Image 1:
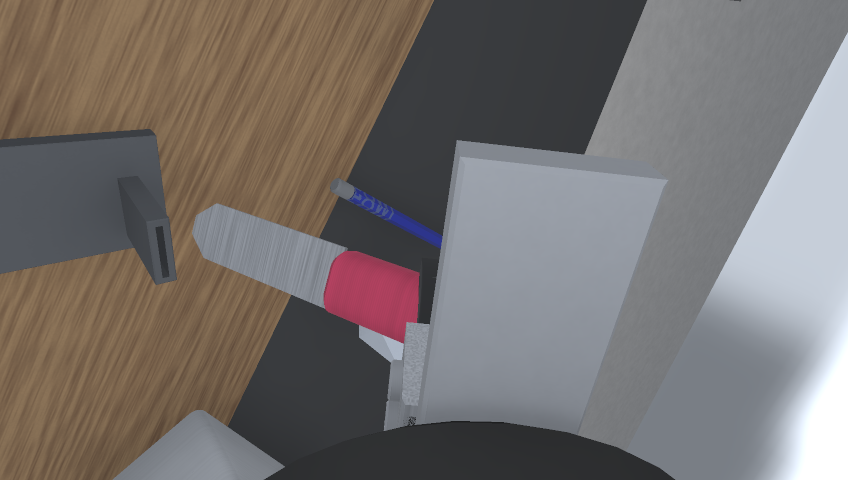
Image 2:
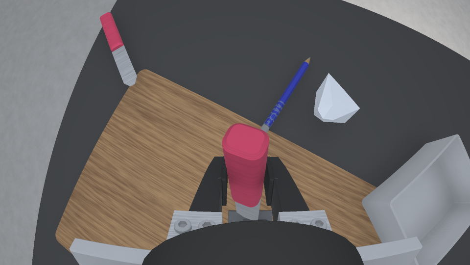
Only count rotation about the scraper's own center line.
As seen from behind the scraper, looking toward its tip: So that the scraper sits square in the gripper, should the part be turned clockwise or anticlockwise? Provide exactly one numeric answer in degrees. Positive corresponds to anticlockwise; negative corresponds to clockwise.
23
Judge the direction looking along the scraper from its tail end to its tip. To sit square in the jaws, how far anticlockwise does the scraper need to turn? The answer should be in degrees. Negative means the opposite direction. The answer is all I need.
23
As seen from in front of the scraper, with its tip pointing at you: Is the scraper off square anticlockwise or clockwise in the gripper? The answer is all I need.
Anticlockwise
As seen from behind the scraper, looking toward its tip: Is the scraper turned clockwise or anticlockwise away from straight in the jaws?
Clockwise
